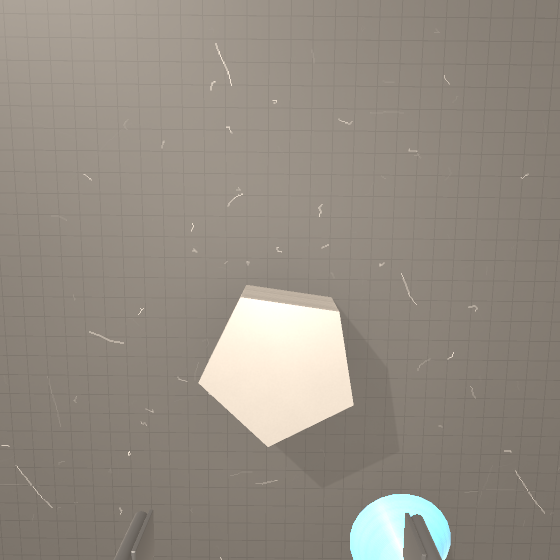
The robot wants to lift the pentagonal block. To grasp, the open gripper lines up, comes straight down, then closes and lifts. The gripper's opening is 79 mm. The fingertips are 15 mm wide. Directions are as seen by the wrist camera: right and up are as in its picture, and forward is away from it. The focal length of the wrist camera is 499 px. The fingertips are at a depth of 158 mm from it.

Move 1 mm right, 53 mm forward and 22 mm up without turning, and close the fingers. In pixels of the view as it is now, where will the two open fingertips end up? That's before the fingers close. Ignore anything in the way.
[187, 416] and [374, 418]

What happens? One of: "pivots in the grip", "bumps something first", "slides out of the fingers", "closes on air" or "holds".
slides out of the fingers

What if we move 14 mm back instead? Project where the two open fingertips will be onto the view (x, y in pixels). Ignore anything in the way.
[142, 555] and [415, 558]

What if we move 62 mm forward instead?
[189, 460] and [368, 462]

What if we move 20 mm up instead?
[154, 467] and [403, 469]

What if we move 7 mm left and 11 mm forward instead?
[140, 514] and [373, 517]

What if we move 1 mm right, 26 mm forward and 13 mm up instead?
[174, 460] and [388, 462]

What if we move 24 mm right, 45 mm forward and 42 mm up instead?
[241, 371] and [435, 373]
